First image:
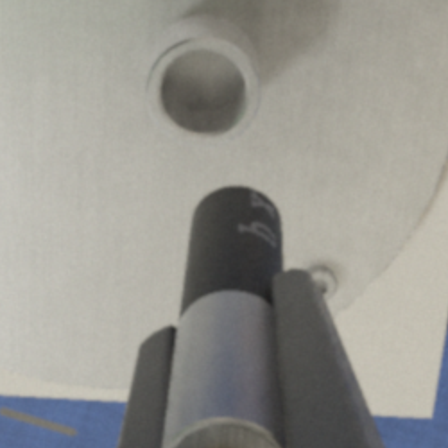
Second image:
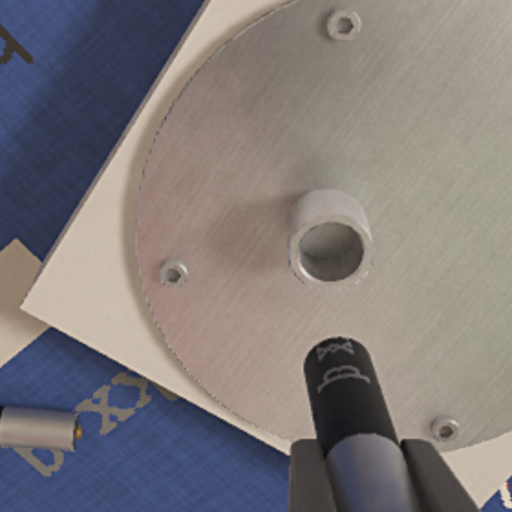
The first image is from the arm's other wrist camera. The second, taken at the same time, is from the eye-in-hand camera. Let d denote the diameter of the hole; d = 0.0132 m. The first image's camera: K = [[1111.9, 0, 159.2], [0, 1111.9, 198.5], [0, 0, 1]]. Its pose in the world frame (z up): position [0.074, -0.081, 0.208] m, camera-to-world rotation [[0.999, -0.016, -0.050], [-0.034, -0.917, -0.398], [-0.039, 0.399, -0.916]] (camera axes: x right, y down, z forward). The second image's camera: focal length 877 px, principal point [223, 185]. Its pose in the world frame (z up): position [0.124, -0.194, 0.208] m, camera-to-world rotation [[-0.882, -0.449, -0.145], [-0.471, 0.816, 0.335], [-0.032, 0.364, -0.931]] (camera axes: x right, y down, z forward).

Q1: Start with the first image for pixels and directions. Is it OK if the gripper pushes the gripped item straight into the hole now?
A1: Not yet. Tilt the gripped item's rear end 3° right, pivoting on its tip. Shift the gripped item 3.9 mm left and 1.1 mm toward the camera. Then guide it straight in.
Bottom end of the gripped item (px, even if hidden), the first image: [236, 225]
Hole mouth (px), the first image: [203, 94]
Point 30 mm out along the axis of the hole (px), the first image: [202, 167]
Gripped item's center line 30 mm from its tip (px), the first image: [229, 374]
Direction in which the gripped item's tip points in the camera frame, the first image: [0.08, -0.43, 0.90]
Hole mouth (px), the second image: [331, 254]
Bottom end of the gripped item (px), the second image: [337, 365]
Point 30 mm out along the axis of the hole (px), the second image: [345, 330]
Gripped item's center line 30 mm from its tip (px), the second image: [372, 500]
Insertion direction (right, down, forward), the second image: [0.03, -0.36, 0.93]
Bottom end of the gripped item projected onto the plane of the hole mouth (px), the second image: [317, 241]
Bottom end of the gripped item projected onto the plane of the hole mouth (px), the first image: [229, 100]
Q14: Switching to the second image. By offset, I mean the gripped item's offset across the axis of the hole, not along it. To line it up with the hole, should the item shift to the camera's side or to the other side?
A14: the other side
